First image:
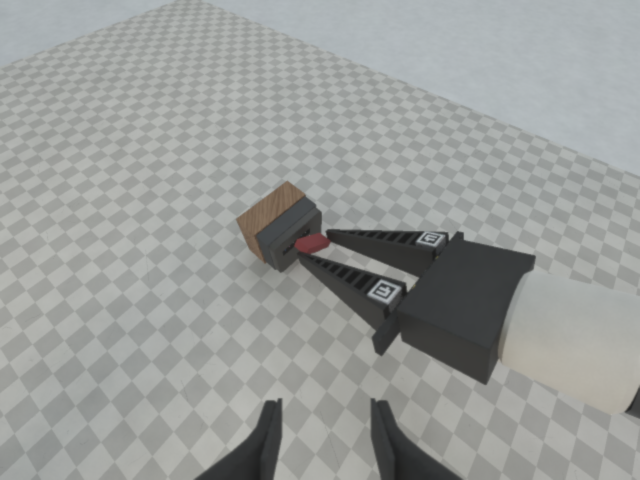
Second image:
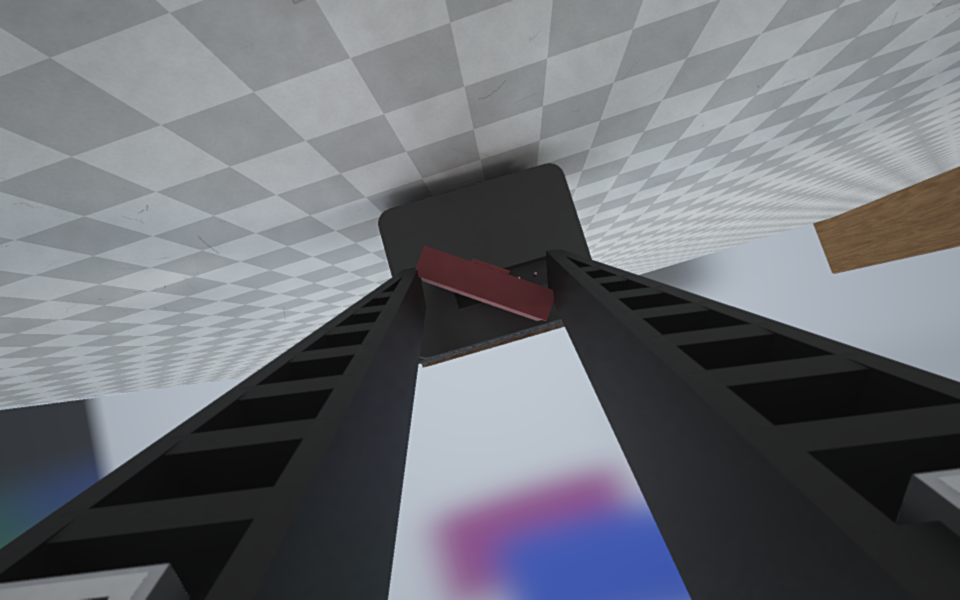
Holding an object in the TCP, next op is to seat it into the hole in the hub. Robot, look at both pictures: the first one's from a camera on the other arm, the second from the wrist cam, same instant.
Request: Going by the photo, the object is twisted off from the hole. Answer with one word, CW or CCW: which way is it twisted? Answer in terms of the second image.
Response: CW
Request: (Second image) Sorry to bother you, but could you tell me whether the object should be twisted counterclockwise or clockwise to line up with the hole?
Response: Counterclockwise
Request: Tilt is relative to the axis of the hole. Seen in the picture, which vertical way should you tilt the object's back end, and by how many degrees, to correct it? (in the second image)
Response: Up, 3°
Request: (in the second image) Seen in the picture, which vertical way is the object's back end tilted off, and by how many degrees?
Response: Down, 3°
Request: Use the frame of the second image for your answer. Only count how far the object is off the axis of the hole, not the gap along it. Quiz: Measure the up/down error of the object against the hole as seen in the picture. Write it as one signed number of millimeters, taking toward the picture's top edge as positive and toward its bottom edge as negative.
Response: -4.0 mm
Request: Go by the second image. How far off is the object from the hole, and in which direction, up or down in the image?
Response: 4.0 mm down
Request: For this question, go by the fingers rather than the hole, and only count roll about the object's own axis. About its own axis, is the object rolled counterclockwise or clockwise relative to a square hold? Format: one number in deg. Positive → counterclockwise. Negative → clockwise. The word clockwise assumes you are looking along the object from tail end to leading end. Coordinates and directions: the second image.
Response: -26
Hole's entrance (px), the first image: (296, 241)
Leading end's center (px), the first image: (307, 238)
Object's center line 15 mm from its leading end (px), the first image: (317, 247)
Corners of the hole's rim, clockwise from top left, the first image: (282, 251), (309, 227), (310, 232), (283, 256)
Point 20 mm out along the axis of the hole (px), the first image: (310, 253)
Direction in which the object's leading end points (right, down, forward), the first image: [-0.73, -0.56, 0.39]
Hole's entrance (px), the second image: (510, 279)
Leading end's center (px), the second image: (484, 288)
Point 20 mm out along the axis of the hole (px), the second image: (514, 268)
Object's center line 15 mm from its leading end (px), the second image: (484, 283)
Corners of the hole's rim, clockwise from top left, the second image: (451, 283), (562, 250), (570, 276), (458, 309)
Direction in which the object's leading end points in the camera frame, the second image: [0.01, 0.06, 1.00]
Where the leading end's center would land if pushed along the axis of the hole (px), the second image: (484, 291)
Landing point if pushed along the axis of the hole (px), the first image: (303, 235)
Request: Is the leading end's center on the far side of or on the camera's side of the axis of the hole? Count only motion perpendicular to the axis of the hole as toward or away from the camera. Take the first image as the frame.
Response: Far side
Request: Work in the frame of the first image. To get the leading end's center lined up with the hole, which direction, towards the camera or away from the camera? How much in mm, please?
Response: Towards, 2.3 mm
